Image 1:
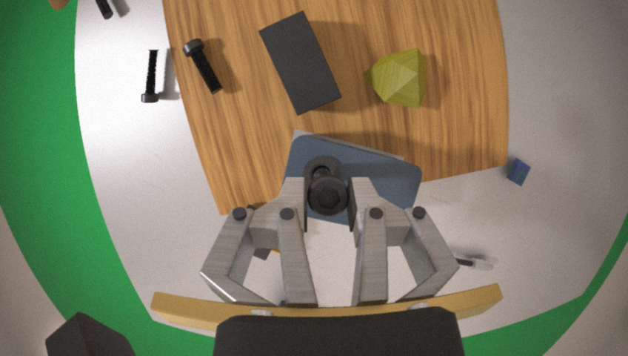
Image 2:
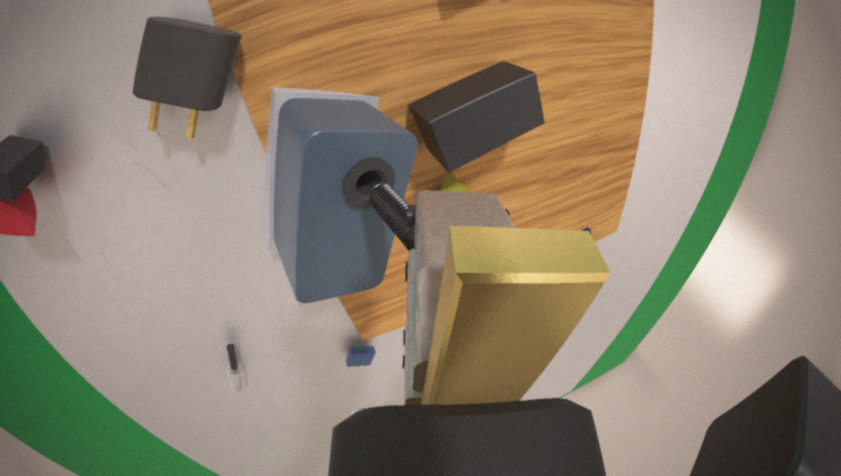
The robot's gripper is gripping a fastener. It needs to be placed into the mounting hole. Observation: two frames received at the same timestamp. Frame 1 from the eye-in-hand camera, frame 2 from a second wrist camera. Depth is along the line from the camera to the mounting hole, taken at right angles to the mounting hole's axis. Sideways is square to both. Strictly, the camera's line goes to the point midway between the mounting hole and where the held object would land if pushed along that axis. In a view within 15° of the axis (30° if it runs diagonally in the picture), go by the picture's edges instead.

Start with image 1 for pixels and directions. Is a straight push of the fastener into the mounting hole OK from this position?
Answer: Yes. It's lined up and straight, so slide it straight in.
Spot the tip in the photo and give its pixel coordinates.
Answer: (322, 176)
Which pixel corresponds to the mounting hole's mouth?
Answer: (321, 175)
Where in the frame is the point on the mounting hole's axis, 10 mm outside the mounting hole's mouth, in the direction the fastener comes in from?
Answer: (322, 178)
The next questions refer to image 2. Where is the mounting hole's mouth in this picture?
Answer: (370, 185)
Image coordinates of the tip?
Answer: (379, 194)
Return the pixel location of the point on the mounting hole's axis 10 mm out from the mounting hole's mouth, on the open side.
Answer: (382, 198)
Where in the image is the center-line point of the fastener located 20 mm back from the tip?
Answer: (408, 226)
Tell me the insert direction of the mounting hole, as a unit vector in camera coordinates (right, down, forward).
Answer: [-0.52, -0.58, 0.63]
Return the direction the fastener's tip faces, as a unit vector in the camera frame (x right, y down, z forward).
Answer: [-0.52, -0.58, 0.63]
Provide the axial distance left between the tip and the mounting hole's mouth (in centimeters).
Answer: 0.72 cm
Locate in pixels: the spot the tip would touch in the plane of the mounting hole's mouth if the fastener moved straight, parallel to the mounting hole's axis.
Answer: (371, 184)
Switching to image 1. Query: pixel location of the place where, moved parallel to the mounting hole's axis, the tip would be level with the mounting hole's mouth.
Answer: (321, 174)
